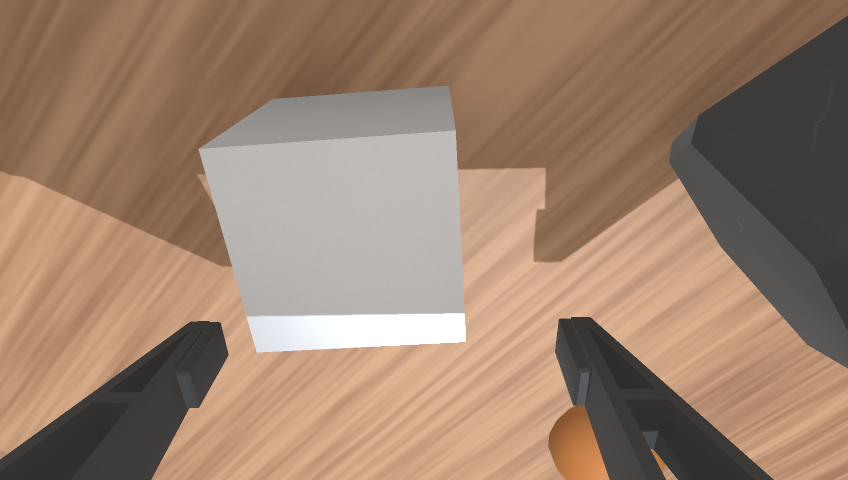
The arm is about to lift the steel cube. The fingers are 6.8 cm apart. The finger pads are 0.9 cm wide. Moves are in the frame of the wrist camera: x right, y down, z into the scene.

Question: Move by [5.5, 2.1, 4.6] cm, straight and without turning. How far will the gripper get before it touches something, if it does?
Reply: About 5.5 cm

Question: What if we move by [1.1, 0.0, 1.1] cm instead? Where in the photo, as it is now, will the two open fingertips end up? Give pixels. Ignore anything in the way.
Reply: [292, 328] and [591, 325]

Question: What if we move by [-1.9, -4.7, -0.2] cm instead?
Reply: [128, 108] and [465, 100]

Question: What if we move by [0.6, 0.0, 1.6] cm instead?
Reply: [278, 324] and [564, 321]
